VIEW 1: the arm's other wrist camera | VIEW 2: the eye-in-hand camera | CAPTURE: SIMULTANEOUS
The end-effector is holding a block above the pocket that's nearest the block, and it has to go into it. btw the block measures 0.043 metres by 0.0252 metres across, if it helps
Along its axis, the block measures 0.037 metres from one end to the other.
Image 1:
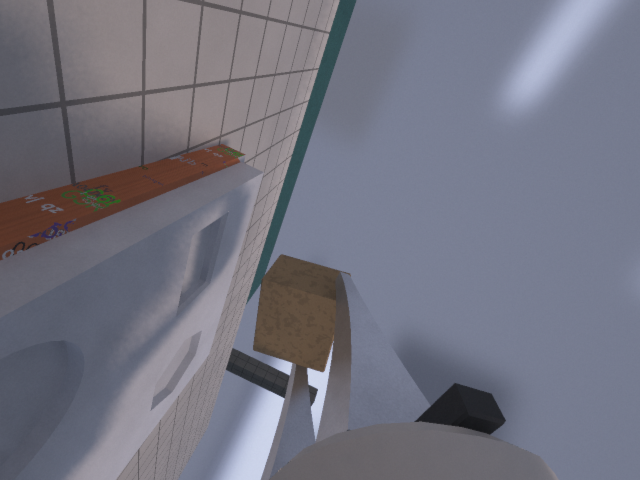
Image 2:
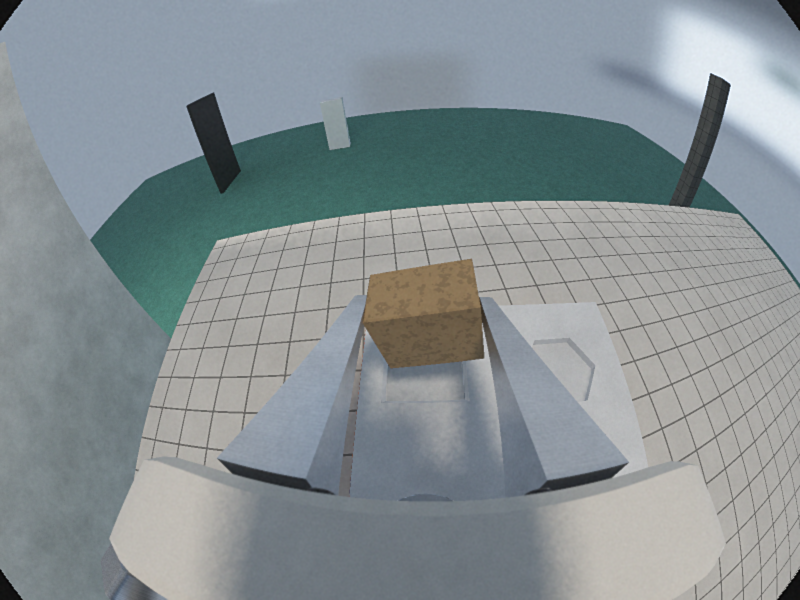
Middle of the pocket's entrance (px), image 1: [202, 263]
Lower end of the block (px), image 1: [266, 301]
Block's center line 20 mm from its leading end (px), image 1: [304, 312]
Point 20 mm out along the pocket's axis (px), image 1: [239, 281]
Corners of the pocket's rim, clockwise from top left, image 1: [194, 237], [225, 216], [208, 283], [179, 311]
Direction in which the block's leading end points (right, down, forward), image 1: [-0.96, -0.27, 0.10]
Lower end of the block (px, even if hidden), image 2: [436, 341]
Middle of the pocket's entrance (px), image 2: [425, 377]
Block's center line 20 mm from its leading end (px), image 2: [428, 315]
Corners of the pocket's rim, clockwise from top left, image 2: [387, 358], [462, 356], [465, 398], [384, 399]
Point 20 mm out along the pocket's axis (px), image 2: [424, 361]
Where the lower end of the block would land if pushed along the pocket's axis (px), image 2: [434, 374]
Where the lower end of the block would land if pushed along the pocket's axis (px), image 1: [202, 270]

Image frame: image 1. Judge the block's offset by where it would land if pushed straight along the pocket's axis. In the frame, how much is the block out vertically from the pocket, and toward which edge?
3.1 mm, toward the bottom edge

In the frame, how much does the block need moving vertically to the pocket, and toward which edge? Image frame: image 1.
3.1 mm, toward the top edge

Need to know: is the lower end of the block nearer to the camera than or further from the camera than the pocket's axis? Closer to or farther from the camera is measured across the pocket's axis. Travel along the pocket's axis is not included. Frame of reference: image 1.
Further

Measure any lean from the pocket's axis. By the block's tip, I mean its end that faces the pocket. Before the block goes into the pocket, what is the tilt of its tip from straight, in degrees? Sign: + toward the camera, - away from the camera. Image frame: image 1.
-7°

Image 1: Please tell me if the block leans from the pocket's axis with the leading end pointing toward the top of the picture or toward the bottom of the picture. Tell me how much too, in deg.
Down, 8°

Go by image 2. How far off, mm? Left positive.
-5.7 mm

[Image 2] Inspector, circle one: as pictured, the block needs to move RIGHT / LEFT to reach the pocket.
Left
